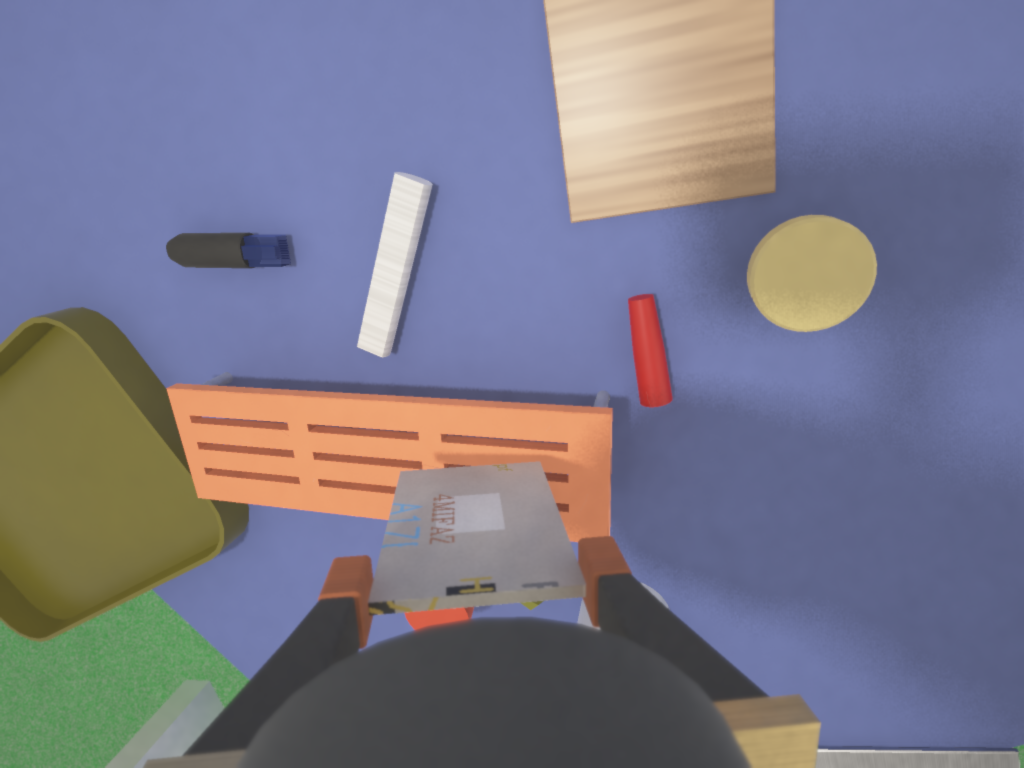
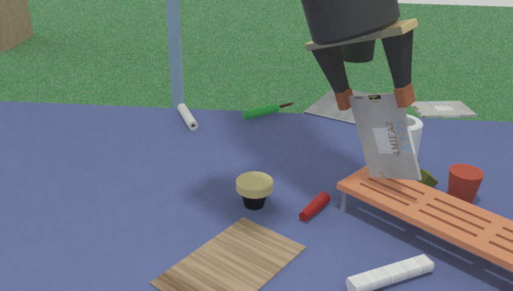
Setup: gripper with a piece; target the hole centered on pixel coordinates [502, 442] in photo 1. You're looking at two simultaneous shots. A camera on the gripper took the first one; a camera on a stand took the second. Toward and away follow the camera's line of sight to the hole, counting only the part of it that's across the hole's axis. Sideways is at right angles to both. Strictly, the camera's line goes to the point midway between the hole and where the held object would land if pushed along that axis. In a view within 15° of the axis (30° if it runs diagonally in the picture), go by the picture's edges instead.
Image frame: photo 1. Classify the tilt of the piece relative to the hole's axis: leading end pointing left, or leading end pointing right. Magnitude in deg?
Left, 13°
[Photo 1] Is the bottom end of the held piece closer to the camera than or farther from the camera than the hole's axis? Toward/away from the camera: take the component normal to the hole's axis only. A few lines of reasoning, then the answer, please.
Photo 1: leading end at (471, 470), hole at (502, 442)
Photo 2: leading end at (395, 178), hole at (383, 193)
Let g be the gap along the axis, d the offset away from photo 1's camera, and s the offset to the right in photo 1
s ≈ -4.4 mm
In photo 1 it looks 13.4 mm out along the axis: 0.52 g + 0.85 d + 0.02 s = 13.4
In photo 2 it looks 14.3 mm out along the axis: 0.86 g + 0.26 d + 0.44 s = 14.3
Solving: g = 17.3 mm, d = 5.3 mm
Answer: Farther
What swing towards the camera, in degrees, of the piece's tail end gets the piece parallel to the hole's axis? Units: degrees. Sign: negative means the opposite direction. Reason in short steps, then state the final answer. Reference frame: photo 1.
Leading end at (471, 470)
50 mm back along its center line: (475, 546)
If it were straight, that would be at (411, 565)
The difference has a component of 40.7 px closer to the camera
At about 2.95 px/mm, that's 40.7 / 2.95 = 13.8 mm
Its tail end leans asin(13.8 / 50) = 16° that way, so its leading end points farther from the camera
Answer: -16
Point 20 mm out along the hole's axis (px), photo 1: (486, 470)
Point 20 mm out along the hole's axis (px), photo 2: (386, 173)
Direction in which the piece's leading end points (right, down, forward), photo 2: [0.30, 0.91, 0.28]
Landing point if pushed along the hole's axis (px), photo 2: (392, 196)
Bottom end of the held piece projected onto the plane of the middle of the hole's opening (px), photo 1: (485, 447)
